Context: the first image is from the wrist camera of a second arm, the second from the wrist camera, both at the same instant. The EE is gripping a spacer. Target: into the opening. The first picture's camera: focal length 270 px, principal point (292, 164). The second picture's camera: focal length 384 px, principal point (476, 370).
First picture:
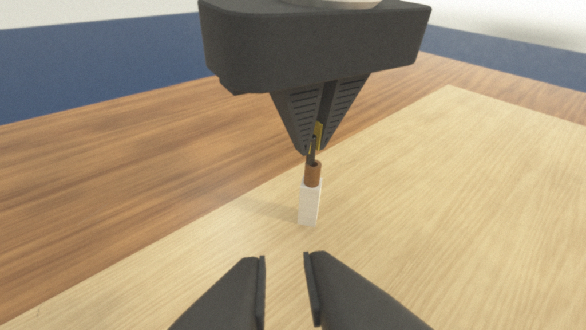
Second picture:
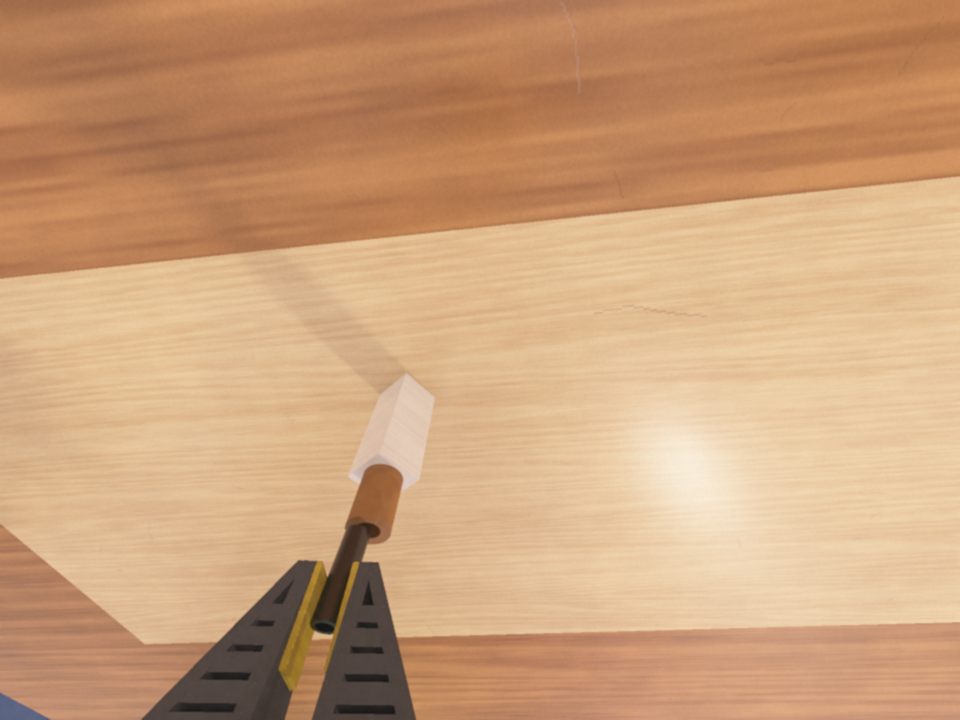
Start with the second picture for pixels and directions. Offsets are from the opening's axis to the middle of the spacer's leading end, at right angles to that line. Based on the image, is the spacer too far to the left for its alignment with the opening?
Yes
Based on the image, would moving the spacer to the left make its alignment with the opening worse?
Yes
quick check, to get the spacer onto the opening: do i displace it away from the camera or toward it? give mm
away from the camera, 0.7 mm
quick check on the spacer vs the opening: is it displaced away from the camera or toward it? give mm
toward the camera, 0.7 mm
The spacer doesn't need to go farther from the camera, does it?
Yes, it does.
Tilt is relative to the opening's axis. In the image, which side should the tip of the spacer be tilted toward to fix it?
Left
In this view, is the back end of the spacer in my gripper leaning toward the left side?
Yes
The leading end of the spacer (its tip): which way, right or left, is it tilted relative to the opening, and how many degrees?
Right, 2°
